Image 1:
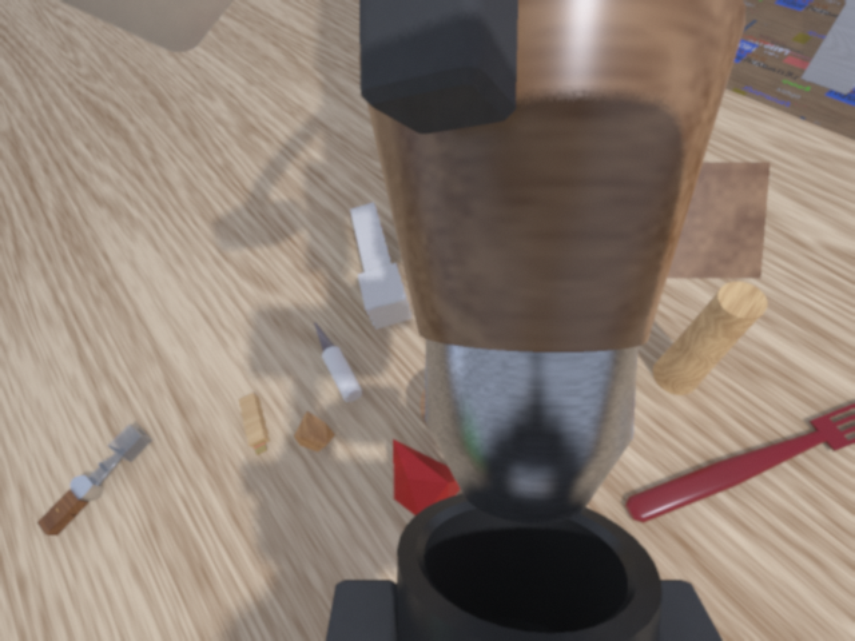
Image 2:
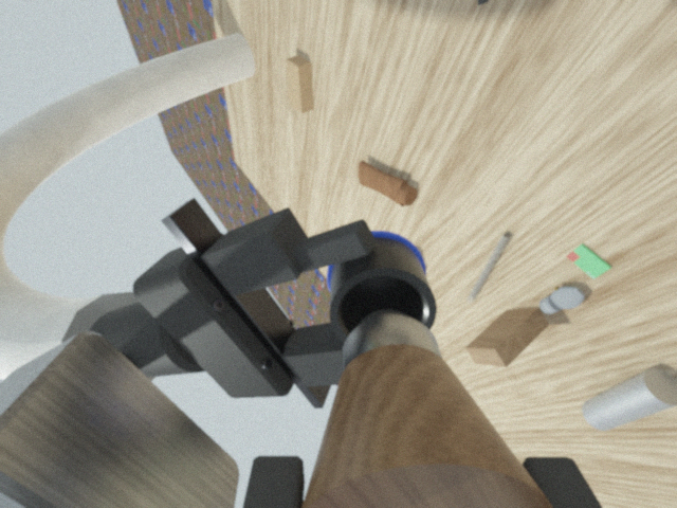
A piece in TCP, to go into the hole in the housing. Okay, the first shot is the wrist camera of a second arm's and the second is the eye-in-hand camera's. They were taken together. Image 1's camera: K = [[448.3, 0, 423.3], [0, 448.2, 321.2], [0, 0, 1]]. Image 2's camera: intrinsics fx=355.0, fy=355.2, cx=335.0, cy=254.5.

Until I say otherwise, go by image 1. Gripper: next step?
It's lined up and straight, so push it straight in.
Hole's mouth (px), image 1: (521, 549)
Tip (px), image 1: (522, 489)
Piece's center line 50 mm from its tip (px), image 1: (532, 87)
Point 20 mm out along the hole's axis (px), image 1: (525, 402)
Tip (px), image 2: (385, 332)
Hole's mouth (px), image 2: (382, 314)
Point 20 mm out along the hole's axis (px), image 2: (391, 361)
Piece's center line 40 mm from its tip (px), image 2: (410, 470)
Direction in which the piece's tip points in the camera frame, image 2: [0.01, -0.46, 0.89]
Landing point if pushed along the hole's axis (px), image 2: (382, 314)
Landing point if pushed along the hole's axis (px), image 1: (521, 549)
